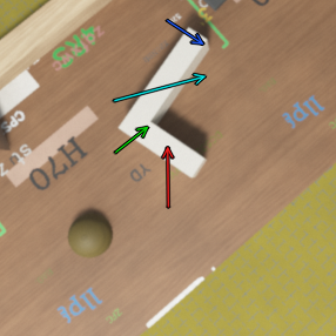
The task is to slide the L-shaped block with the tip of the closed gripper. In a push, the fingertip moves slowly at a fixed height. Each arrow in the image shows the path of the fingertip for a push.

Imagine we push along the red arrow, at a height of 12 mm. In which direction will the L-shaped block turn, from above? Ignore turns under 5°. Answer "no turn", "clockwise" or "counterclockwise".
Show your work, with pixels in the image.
The push goes from [168, 206] to [167, 148].
In the image, it goes mostly up.
The center of mass is at [168, 108].
The push's line passes through the center of mass.
Pushing up, through the center of mass, slides it with almost no turn.
Answer: no turn
